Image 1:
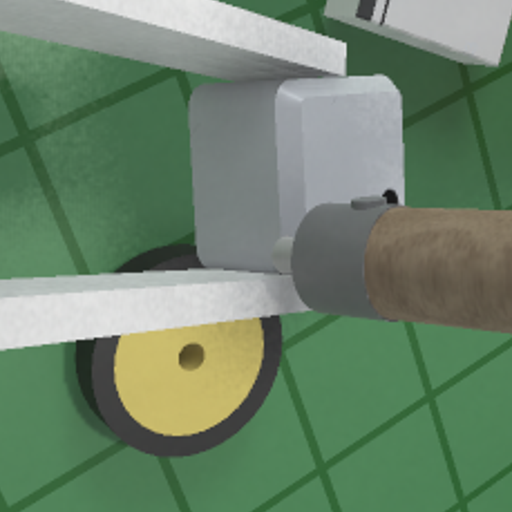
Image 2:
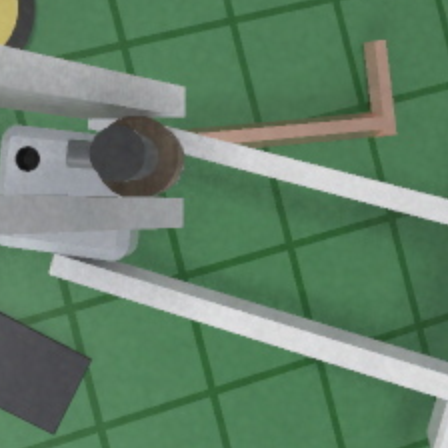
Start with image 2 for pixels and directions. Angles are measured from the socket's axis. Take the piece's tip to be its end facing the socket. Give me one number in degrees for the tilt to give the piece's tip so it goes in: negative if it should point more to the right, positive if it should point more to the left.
-4°
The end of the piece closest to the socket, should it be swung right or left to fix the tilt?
It should be swung right.
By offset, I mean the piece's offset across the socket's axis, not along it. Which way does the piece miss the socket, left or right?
right
